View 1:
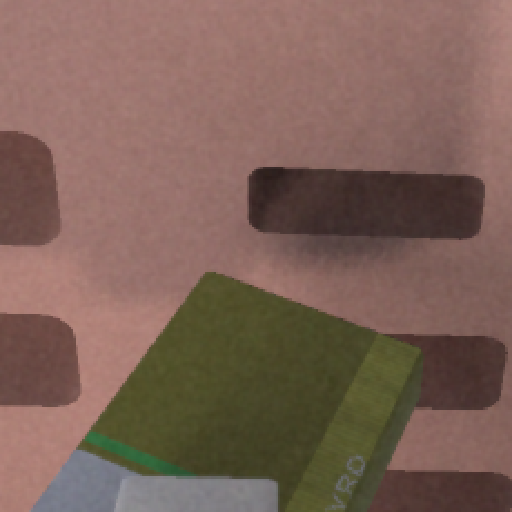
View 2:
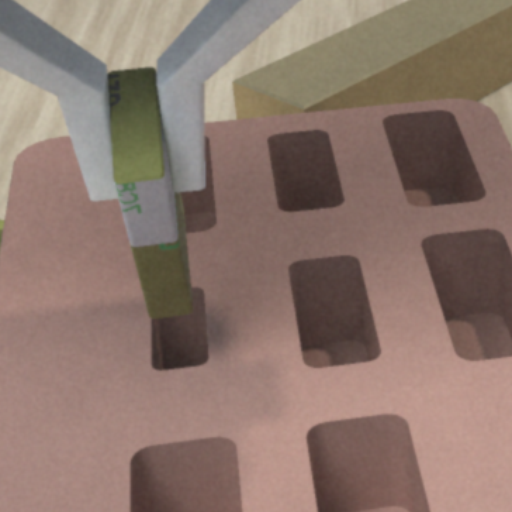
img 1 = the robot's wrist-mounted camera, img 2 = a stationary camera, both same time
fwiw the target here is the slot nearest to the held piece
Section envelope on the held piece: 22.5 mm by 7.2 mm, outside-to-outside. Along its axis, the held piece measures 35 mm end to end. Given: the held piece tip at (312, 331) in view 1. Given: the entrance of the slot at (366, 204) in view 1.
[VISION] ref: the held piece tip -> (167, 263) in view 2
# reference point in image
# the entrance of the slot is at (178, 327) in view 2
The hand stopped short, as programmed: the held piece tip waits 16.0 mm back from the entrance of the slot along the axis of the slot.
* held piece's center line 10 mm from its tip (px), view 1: (259, 421)
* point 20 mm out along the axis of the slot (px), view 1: (354, 371)
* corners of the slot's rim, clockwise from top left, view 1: (247, 166), (487, 176), (479, 240), (248, 231)
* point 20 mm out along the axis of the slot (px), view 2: (163, 229)
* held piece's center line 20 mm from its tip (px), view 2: (149, 187)
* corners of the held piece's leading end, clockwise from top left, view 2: (141, 213), (184, 208), (194, 315), (149, 320)
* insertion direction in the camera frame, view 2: [0.01, 0.84, 0.55]
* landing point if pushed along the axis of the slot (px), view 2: (179, 340)
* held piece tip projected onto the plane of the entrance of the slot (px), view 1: (326, 202)

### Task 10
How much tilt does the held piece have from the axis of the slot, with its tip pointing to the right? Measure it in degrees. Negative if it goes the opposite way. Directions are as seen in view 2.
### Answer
2

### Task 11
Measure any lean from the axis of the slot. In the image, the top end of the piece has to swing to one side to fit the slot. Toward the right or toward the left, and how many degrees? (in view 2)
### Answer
Toward the right, 2°

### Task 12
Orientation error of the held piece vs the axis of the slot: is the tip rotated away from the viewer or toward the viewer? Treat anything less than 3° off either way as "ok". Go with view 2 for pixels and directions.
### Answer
away

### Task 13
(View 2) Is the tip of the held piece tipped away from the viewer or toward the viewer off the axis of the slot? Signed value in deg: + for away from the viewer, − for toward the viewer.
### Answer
21

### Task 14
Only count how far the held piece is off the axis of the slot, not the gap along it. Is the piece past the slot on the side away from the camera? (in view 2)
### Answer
No

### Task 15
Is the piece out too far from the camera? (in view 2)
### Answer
No

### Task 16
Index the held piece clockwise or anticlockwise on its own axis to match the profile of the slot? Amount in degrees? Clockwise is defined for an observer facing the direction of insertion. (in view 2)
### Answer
0°
